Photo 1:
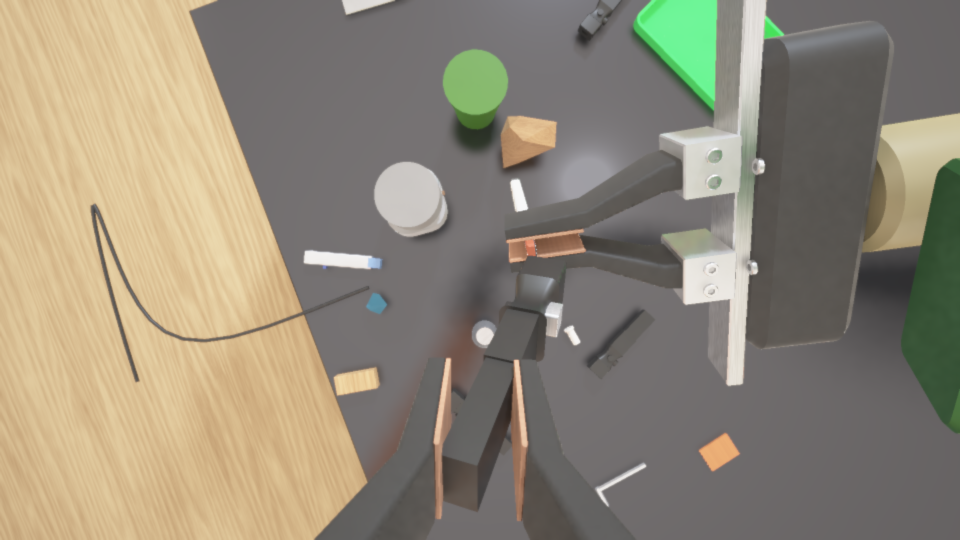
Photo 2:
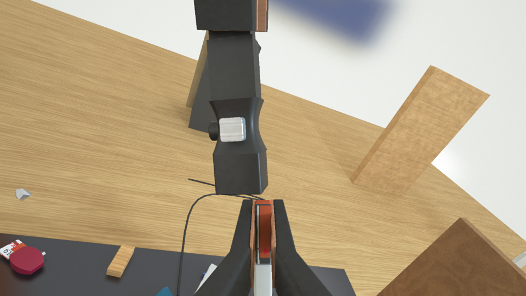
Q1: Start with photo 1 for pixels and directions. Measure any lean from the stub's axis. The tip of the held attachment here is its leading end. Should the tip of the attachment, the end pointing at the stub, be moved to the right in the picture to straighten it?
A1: No
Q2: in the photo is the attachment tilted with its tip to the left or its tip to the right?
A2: right
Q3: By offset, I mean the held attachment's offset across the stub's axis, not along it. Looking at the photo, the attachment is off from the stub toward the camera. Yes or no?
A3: No
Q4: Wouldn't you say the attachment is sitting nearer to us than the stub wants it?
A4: No
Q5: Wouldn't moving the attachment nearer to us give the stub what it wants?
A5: Yes
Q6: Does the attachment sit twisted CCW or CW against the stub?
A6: It sits twisted 10.8° CW.
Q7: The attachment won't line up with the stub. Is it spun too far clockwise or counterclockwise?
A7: It's spun 10.8° too far clockwise.
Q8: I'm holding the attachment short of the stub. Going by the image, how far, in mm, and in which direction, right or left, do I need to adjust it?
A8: 2.0 mm, left
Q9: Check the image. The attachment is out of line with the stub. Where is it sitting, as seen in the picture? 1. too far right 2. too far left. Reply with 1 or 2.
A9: 1
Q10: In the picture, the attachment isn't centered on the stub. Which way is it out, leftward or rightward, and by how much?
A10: Rightward, 2.0 mm
